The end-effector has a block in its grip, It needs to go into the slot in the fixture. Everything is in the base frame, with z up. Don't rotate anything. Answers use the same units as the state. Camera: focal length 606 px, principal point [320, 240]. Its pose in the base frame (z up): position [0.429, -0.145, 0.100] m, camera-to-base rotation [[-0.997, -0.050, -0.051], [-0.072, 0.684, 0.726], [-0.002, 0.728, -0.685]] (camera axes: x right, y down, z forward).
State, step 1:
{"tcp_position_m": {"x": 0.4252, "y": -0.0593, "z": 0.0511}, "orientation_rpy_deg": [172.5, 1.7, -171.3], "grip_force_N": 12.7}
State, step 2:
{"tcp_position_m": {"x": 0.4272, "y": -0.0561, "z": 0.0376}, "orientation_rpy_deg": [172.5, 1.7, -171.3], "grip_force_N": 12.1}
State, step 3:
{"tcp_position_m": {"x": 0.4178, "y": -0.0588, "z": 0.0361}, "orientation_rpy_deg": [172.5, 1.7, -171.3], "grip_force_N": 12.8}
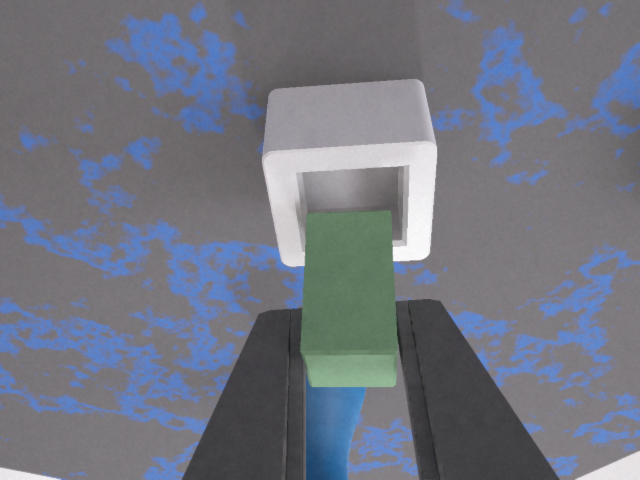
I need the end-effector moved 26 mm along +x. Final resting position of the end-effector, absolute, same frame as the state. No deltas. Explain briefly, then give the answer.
Now at {"x": 0.4178, "y": -0.0588, "z": 0.0361}
Move by {"x": 0.0260, "y": 0.0000, "z": 0.0000}
x: 0.4178 + 0.0260 = 0.4438
y: -0.0588 + 0.0000 = -0.0588
z: 0.0361 + 0.0000 = 0.0361
=> {"x": 0.4438, "y": -0.0588, "z": 0.0361}
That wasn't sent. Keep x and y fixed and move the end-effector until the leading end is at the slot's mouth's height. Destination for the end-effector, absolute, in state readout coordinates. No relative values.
{"x": 0.4178, "y": -0.0588, "z": 0.0346}
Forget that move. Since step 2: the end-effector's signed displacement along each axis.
{"x": -0.0094, "y": -0.0027, "z": -0.0015}
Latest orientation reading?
[172.5, 1.7, -171.3]
